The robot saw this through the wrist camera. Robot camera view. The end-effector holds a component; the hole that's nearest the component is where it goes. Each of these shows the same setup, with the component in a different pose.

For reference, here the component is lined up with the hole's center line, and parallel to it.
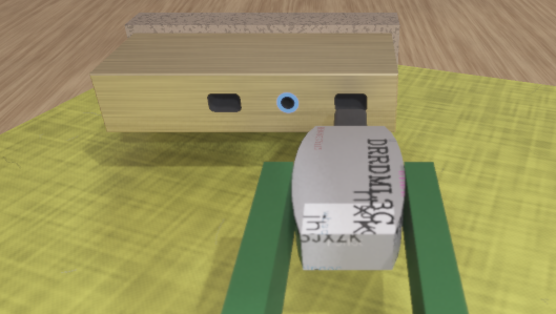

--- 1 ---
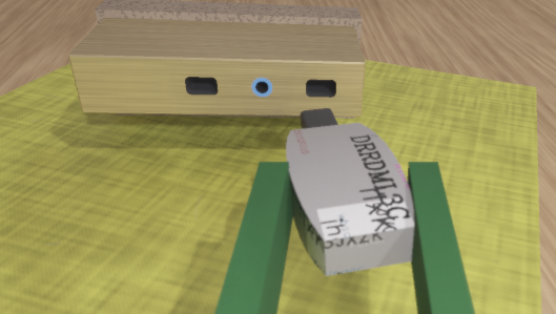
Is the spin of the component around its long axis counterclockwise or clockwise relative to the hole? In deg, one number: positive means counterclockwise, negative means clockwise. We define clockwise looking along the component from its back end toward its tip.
4
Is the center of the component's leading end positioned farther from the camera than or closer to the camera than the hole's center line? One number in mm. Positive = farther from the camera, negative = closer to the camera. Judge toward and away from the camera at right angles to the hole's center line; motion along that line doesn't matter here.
-2.9
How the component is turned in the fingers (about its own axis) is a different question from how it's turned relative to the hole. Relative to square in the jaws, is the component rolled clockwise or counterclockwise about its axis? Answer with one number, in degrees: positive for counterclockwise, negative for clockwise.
0
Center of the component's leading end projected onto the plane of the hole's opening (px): (313, 81)
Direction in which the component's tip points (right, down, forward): [-0.24, -0.56, 0.79]

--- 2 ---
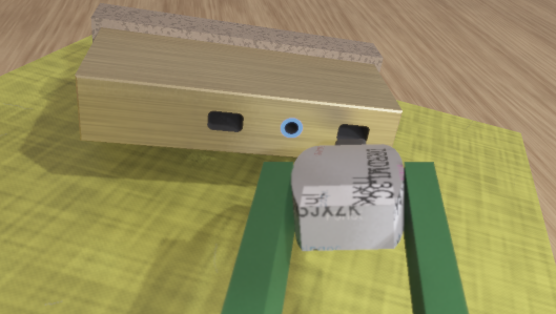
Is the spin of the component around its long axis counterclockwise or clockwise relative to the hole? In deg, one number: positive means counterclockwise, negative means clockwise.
12
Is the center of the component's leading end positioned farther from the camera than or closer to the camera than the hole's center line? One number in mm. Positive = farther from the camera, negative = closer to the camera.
-0.9
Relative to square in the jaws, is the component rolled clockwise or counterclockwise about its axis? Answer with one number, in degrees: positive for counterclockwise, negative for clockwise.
1
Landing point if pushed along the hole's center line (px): (345, 134)
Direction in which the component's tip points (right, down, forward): [0.00, -0.34, 0.94]

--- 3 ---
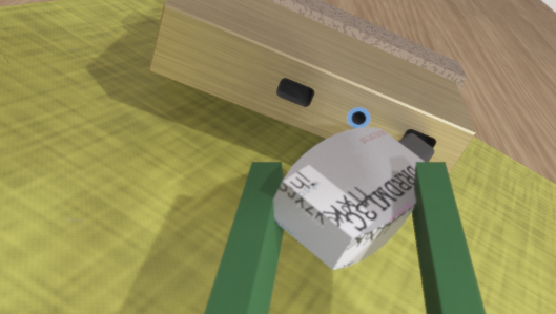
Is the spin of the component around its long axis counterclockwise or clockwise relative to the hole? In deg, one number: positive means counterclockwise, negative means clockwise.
-3
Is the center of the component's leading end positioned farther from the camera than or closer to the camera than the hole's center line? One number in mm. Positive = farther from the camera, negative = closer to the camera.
-0.2
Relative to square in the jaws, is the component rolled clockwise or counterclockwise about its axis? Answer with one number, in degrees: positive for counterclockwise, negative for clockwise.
-30
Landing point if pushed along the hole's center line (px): (417, 141)
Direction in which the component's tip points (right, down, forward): [0.46, -0.33, 0.82]

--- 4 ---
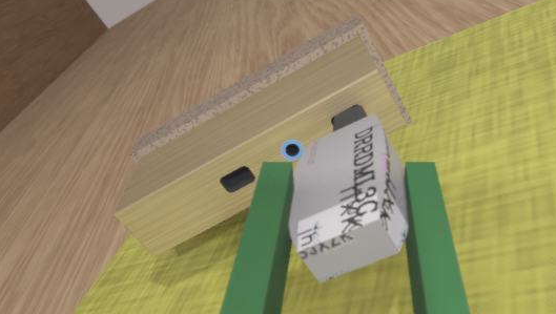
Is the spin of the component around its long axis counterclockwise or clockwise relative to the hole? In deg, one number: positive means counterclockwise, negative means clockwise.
0
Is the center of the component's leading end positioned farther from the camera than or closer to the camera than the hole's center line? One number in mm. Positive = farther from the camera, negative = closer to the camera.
-1.3
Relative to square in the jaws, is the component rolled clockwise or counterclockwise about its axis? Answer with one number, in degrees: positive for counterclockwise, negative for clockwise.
27
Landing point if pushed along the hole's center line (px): (350, 114)
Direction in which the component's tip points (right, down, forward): [0.00, -0.57, 0.82]

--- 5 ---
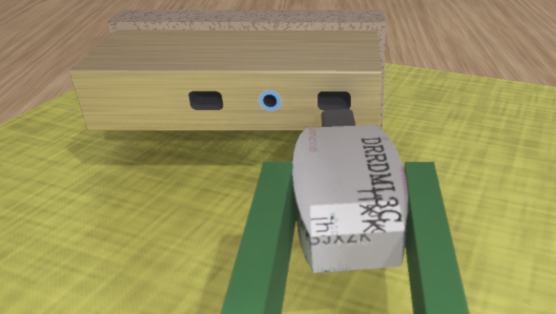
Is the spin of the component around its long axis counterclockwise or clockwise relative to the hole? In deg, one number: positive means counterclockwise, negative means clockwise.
0
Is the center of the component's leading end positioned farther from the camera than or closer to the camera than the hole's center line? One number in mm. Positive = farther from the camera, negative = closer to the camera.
1.2
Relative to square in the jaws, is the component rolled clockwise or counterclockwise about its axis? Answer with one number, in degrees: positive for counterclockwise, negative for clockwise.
0
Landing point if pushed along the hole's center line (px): (338, 104)
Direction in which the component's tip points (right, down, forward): [-0.10, -0.56, 0.82]
